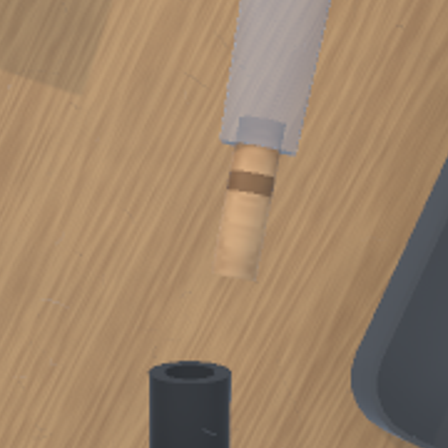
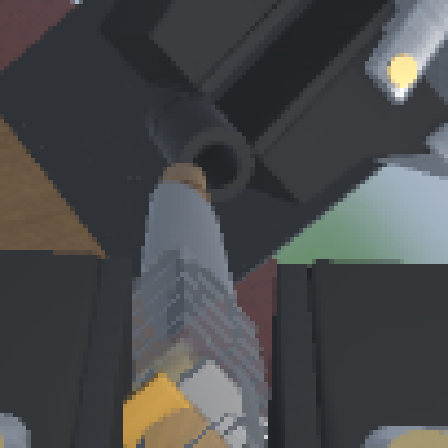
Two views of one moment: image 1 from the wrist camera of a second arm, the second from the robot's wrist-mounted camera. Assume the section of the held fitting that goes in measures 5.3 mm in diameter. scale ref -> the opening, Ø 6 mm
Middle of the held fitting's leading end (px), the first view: [233, 276]
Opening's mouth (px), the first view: [189, 371]
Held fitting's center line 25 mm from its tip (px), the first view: [274, 56]
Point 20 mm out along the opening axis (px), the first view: [190, 196]
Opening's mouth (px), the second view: [216, 165]
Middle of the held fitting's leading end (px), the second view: [183, 183]
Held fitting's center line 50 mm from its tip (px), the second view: [191, 328]
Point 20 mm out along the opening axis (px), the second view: [255, 216]
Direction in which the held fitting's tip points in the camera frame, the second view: [-0.03, -0.15, 0.99]
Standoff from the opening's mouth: 10 mm
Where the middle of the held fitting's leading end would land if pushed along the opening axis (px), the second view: [166, 158]
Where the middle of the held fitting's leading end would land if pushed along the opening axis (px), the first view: [231, 363]
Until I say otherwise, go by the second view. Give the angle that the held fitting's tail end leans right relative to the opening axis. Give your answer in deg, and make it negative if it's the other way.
-10.4
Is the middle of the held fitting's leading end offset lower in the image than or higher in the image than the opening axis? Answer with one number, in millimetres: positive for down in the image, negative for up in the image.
-1
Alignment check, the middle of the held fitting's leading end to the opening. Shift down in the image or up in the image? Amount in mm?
Down, 1 mm
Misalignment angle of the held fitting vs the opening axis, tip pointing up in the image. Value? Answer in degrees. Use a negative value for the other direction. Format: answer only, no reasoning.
-4.1
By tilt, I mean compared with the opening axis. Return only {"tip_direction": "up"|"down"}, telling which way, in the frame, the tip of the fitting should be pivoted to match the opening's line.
{"tip_direction": "up"}
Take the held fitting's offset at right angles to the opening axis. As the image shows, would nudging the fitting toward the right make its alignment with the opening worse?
No
